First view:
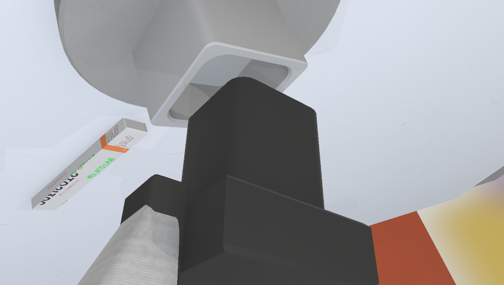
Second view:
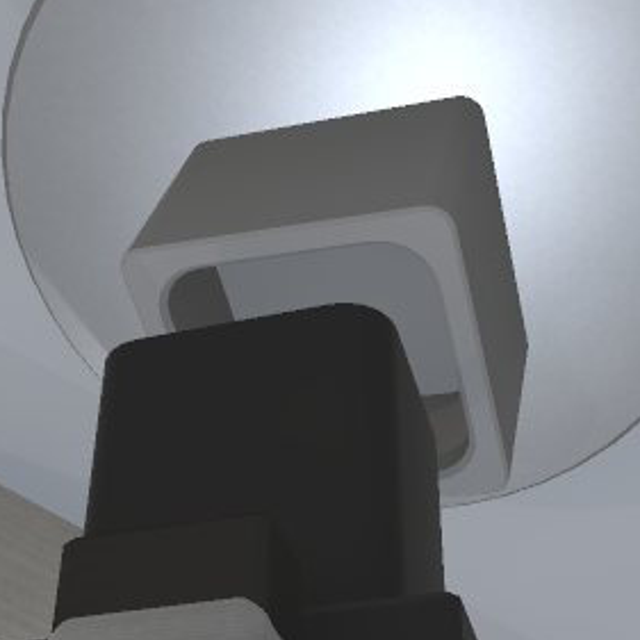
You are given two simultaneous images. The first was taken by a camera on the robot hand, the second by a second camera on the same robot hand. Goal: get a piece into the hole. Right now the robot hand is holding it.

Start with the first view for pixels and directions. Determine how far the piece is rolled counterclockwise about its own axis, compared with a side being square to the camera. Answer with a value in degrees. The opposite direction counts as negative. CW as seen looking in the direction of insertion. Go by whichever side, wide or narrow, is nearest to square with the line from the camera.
-36

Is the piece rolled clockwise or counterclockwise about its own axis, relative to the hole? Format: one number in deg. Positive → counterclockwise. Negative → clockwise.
-1

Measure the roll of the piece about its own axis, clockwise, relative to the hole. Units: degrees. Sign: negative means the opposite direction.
1

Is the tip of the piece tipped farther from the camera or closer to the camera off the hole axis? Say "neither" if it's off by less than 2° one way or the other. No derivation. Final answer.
Farther

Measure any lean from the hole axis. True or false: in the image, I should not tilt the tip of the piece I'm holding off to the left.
False

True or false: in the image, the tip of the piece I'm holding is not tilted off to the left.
True

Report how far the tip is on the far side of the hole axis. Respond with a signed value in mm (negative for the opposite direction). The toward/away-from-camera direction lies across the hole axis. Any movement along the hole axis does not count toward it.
0.9

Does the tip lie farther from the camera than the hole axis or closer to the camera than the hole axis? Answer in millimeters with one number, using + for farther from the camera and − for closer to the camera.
0.9

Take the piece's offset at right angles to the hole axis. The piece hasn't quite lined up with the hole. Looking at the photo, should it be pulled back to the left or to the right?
It should be pulled back to the left.

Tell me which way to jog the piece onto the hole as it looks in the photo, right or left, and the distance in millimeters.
Left, 2.7 millimeters
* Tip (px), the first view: (251, 119)
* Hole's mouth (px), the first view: (230, 95)
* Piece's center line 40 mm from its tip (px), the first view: (248, 281)
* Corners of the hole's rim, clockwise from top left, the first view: (214, 53), (296, 70), (241, 126), (163, 120)
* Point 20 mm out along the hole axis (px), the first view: (255, 162)
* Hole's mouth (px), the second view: (318, 378)
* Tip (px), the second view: (277, 410)
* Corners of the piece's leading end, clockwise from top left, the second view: (86, 348), (384, 293), (445, 465), (193, 501)
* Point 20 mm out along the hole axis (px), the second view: (269, 515)
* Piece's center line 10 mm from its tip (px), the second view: (275, 506)
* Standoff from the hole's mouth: 8.4 mm
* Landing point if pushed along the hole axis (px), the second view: (298, 357)
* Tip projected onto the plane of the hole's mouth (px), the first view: (240, 93)
